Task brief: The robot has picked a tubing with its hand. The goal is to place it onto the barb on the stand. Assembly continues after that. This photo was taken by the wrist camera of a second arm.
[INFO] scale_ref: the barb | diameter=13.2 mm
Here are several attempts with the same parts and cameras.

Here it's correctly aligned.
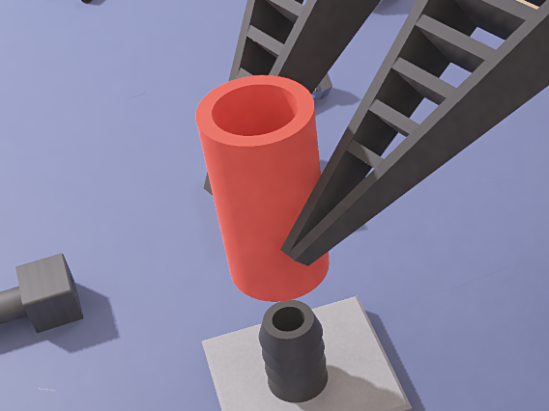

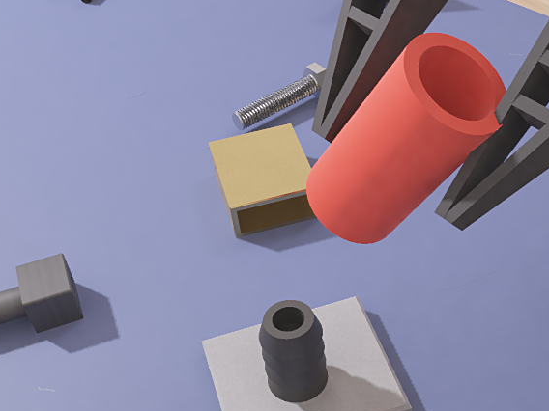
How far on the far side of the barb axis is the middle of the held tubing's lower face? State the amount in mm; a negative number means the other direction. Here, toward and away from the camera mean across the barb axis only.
5.5

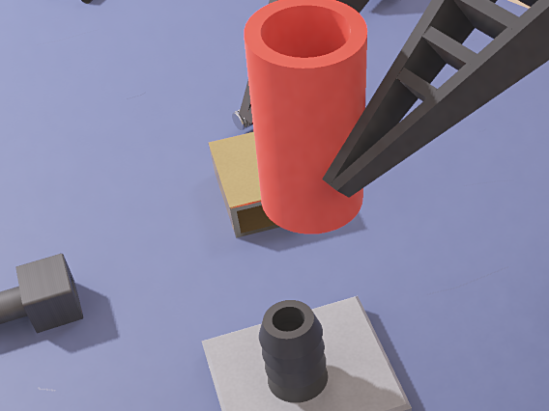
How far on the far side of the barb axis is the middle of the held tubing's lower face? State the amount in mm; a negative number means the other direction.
5.9

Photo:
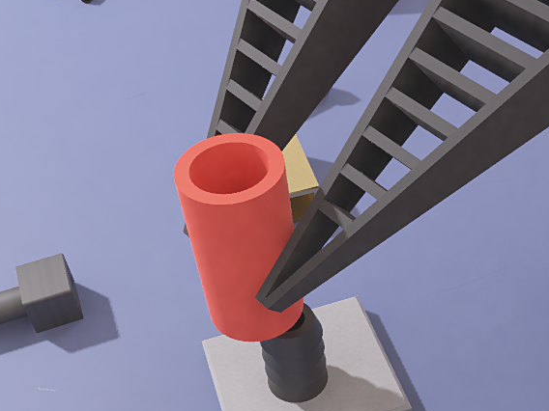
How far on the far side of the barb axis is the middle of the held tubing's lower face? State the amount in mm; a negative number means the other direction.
1.6

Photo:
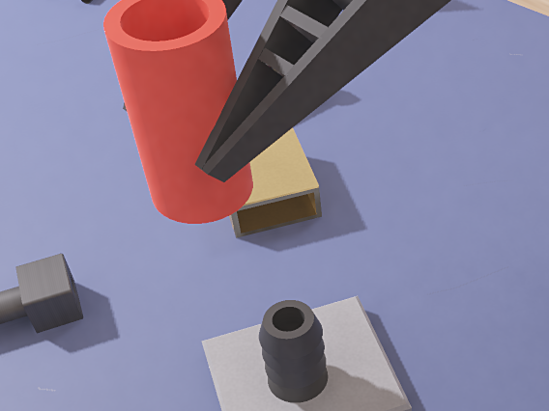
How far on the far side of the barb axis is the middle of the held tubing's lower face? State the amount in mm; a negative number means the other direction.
11.0
